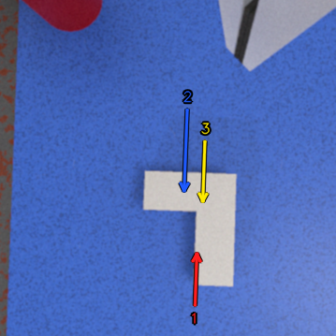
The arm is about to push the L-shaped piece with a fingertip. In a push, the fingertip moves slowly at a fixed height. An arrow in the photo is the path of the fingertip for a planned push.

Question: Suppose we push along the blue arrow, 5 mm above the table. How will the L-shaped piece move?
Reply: It slides, and turns counterclockwise by about 10° (seen from above).
